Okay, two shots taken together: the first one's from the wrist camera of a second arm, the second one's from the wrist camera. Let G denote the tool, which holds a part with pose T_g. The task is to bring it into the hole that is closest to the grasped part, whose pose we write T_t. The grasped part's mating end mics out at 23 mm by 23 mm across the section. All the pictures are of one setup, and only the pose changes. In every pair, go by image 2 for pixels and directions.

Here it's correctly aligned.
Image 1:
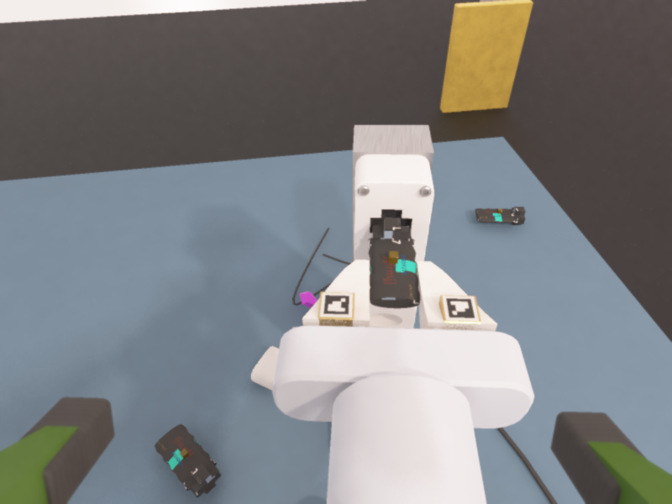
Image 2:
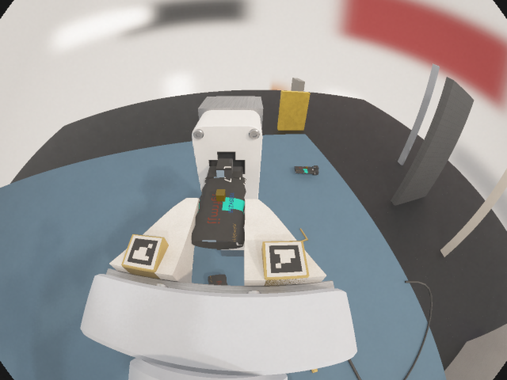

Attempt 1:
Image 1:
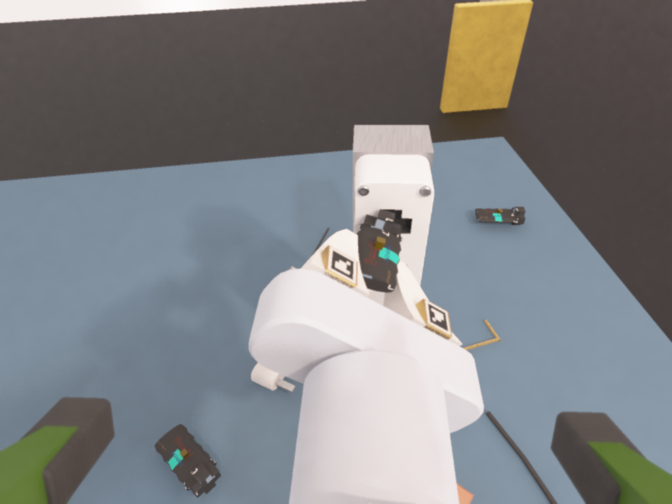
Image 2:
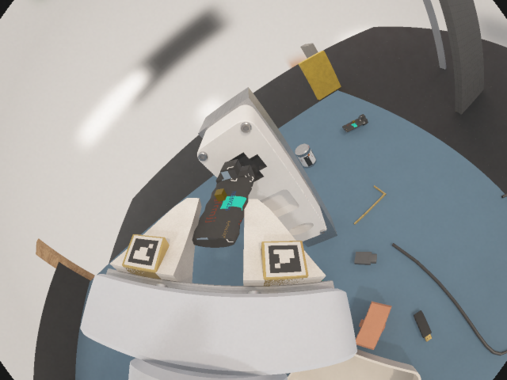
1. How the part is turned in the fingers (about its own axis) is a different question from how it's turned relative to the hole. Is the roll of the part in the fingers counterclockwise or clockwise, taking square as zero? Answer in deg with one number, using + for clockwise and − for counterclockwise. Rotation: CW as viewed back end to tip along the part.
-21
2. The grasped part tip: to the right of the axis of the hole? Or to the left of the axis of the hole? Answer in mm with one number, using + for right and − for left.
-6.3
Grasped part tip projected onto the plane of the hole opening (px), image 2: [238, 170]
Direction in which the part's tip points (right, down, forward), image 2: [0.17, -0.65, 0.74]
